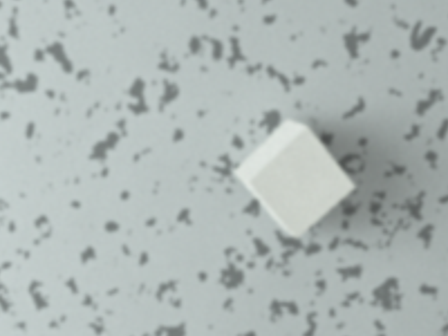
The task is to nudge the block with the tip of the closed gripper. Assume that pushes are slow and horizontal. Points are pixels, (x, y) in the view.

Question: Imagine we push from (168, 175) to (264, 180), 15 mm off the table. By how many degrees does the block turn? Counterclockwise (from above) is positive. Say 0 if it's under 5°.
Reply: 0
